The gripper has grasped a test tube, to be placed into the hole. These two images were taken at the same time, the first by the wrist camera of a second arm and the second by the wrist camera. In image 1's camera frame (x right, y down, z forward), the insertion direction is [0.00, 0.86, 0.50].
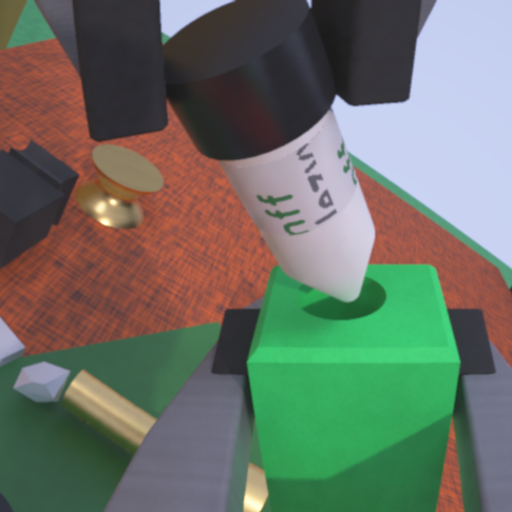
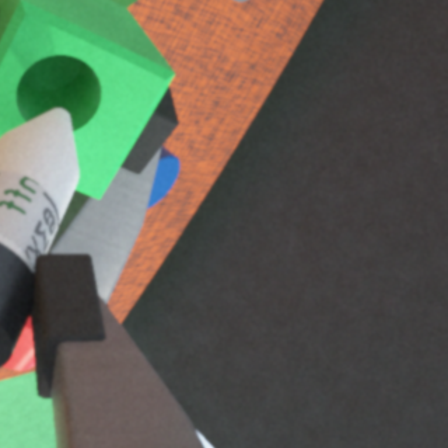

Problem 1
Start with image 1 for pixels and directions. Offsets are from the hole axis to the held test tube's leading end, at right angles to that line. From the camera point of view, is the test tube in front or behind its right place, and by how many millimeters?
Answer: In front, 3 mm
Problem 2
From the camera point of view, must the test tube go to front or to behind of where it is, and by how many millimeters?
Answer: To behind, 3 mm
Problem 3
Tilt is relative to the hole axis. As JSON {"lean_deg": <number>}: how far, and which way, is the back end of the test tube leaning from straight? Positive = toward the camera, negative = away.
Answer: {"lean_deg": 24}
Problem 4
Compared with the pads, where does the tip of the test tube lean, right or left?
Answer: right
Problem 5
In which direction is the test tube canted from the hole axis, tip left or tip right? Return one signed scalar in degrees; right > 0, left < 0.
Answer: +15
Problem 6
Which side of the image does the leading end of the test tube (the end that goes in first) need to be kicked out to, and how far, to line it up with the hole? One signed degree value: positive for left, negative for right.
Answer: 15°
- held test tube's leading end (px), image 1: [348, 292]
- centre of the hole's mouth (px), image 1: [340, 295]
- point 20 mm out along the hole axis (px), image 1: [339, 203]
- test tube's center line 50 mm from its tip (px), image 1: [249, 81]
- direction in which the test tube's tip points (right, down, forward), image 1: [0.25, 0.57, 0.78]
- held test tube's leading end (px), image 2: [60, 116]
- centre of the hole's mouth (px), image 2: [59, 95]
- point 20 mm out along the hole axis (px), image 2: [71, 136]
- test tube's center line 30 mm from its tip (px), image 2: [11, 213]
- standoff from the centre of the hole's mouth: 3 mm
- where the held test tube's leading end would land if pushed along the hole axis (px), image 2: [58, 111]
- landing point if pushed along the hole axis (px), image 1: [349, 303]
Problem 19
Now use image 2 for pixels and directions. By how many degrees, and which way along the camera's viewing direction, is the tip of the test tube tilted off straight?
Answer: 7° toward the camera
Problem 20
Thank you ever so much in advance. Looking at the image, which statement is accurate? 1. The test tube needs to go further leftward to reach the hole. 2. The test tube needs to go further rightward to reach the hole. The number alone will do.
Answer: 2
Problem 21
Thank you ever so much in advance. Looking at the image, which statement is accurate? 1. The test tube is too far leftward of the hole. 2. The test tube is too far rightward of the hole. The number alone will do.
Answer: 1
